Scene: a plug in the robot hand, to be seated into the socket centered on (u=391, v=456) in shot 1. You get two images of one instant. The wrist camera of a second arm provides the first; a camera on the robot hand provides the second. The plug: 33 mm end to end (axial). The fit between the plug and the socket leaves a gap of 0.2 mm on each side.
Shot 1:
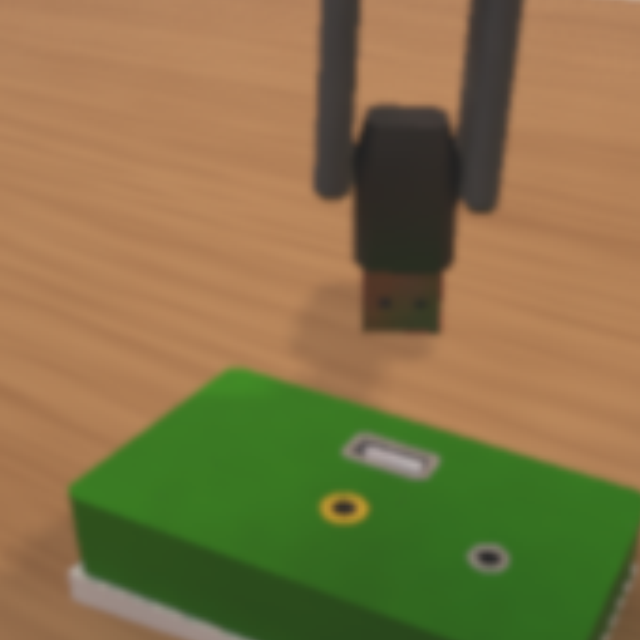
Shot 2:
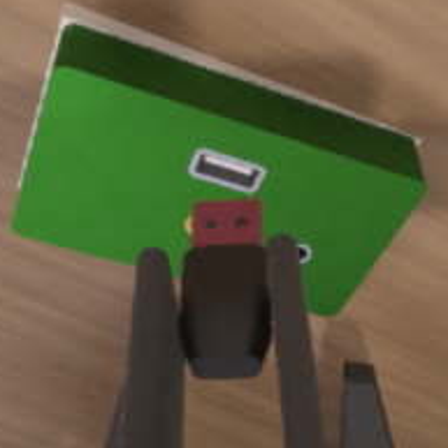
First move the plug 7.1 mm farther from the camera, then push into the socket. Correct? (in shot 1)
No. That move goes the wrong way. Swing the plug's tail end 8° farther from the camera, pivoting on its leading end. Roll it 27° clockwise, as seen from its tail end. Shift the plug 7.1 mm closer to the camera. Then push it straight in.
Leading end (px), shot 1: (401, 326)
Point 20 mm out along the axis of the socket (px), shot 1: (397, 344)
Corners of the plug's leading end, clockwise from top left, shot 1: (362, 317), (439, 318), (441, 335), (362, 334)
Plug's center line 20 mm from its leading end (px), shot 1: (404, 207)
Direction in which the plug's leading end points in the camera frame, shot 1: [-0.06, 0.74, 0.67]
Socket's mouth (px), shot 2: (227, 171)
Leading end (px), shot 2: (227, 207)
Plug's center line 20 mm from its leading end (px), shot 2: (226, 298)
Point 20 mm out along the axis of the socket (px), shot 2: (227, 239)
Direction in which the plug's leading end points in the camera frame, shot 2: [0.01, -0.83, 0.56]
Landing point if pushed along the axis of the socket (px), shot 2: (227, 141)
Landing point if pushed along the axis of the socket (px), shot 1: (395, 431)
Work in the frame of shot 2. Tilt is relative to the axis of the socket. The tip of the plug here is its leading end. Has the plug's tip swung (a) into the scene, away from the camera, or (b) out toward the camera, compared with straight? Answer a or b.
b
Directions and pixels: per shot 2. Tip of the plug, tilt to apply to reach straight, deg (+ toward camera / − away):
-8°
